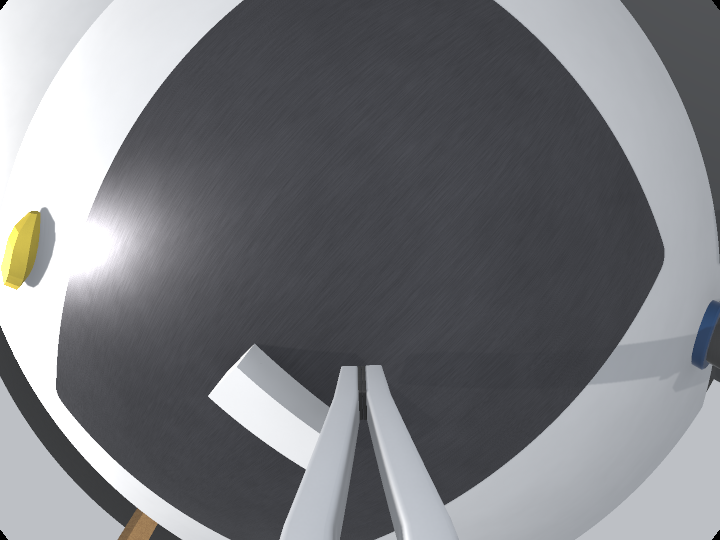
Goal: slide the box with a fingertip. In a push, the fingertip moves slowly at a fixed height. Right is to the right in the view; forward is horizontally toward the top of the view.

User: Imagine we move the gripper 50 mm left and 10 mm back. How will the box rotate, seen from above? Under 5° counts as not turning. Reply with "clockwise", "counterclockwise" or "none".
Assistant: counterclockwise
